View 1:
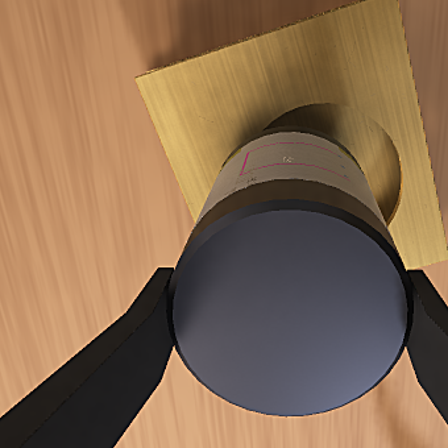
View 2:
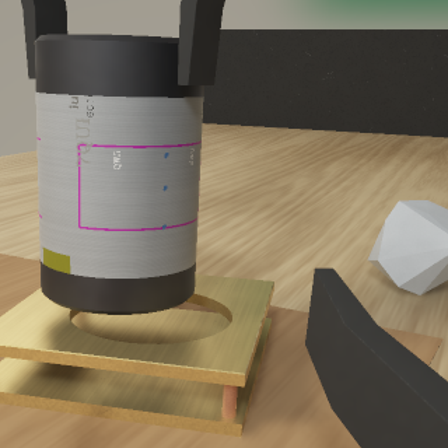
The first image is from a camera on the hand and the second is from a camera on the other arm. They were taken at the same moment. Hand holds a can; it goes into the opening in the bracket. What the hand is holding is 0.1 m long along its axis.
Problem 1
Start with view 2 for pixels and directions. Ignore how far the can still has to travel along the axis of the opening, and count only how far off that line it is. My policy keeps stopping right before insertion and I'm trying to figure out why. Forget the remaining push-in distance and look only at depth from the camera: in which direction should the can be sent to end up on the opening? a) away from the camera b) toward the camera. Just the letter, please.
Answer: b
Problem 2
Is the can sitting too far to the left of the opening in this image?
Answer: Yes
